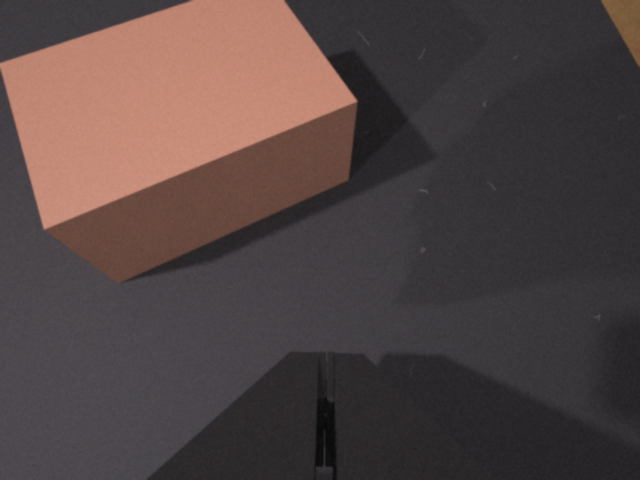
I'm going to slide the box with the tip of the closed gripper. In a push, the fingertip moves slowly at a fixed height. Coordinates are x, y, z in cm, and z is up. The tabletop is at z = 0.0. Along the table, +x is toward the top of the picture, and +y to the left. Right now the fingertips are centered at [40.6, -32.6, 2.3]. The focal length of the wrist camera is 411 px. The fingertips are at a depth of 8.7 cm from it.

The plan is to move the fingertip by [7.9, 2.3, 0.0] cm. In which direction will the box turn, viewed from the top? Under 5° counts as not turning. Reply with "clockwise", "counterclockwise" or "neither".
counterclockwise
